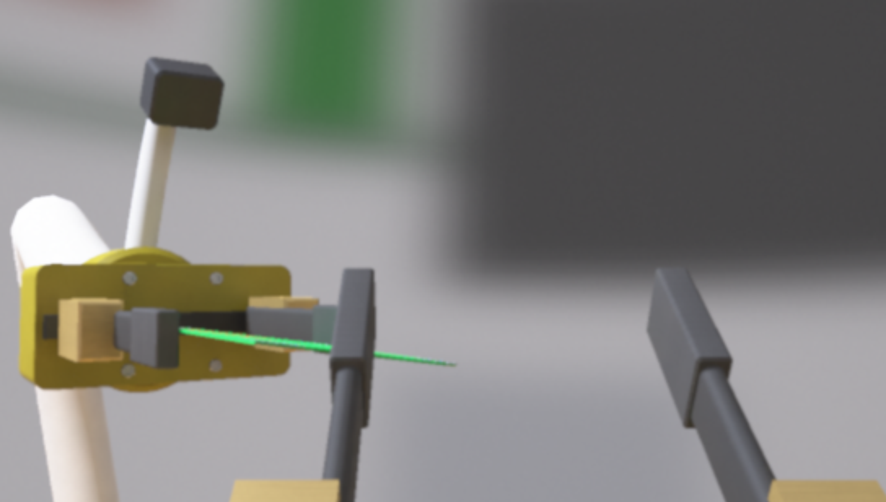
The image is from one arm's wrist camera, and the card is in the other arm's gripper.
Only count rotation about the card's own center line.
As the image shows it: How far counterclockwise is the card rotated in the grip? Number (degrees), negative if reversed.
-8
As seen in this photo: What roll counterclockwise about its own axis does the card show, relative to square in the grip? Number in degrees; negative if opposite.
-8
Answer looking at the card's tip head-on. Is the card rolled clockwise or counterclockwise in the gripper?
Clockwise
